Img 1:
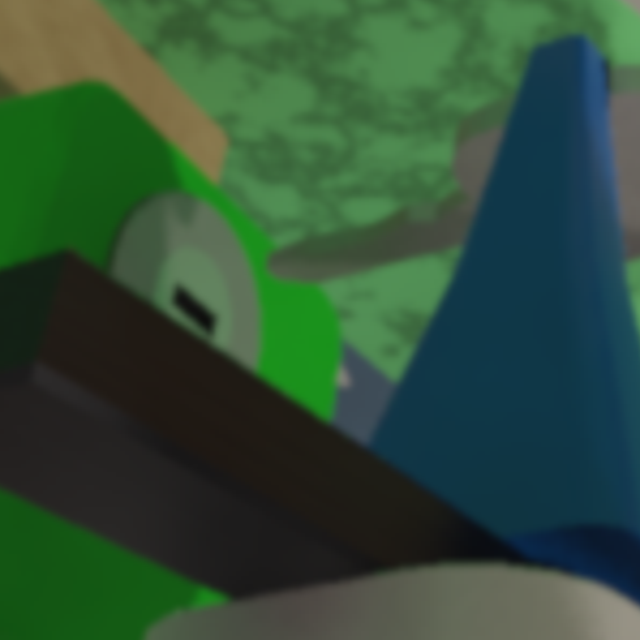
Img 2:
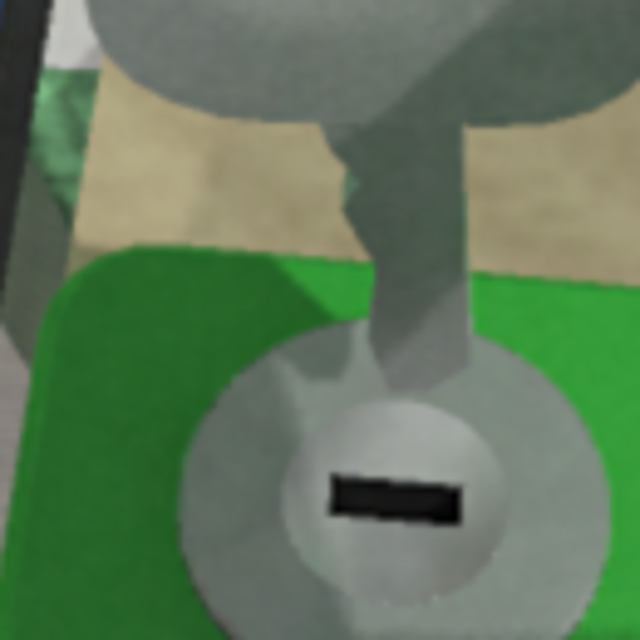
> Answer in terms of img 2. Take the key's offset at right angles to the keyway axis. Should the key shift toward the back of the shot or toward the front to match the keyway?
Toward the front
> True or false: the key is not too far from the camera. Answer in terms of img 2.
False
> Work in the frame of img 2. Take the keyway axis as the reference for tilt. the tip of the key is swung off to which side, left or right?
right
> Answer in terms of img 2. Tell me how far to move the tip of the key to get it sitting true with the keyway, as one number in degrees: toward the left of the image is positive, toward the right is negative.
6.0°
